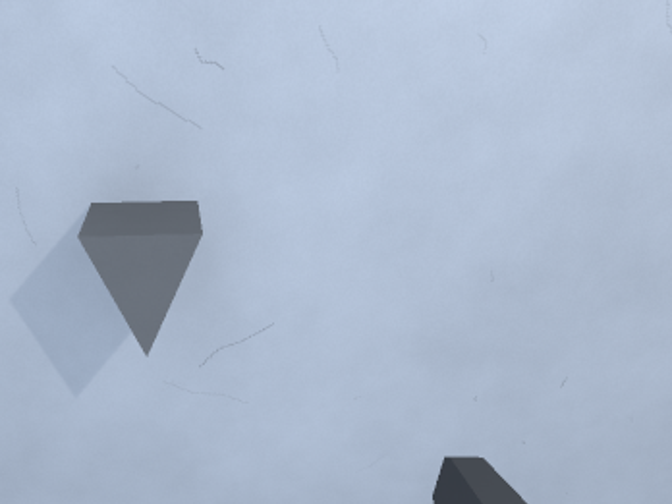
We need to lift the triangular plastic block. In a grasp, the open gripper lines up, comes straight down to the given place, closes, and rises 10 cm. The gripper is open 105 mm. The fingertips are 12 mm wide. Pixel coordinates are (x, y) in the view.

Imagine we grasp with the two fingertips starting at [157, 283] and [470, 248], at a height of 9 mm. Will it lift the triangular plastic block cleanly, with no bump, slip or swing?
No
